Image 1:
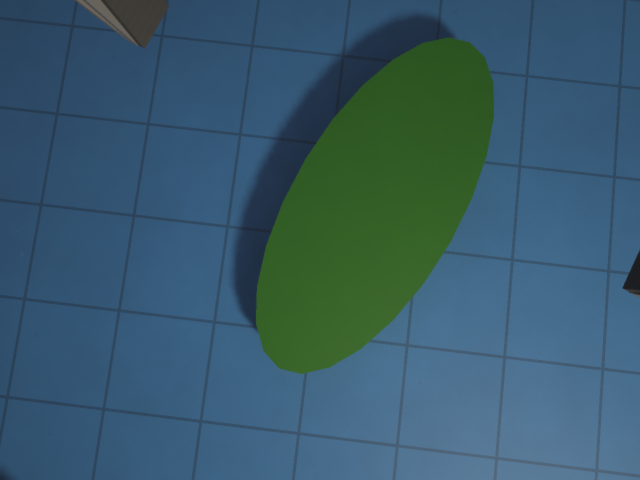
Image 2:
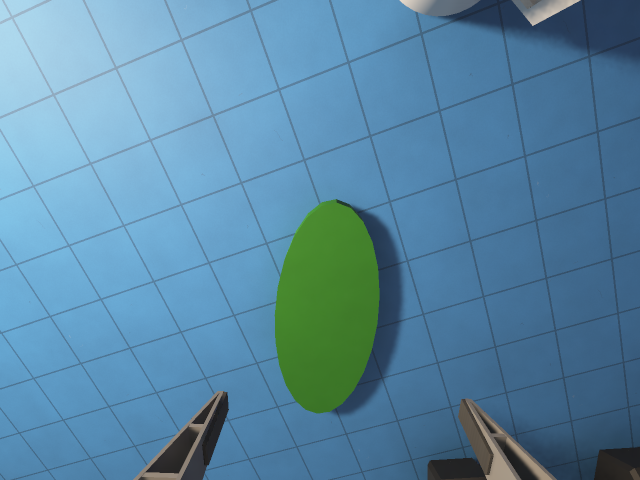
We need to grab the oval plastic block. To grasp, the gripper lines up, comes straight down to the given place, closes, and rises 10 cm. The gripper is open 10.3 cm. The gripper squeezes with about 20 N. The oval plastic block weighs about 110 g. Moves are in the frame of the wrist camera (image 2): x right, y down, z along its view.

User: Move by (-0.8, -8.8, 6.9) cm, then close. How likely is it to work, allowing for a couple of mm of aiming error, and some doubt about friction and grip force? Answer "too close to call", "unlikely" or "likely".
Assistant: unlikely
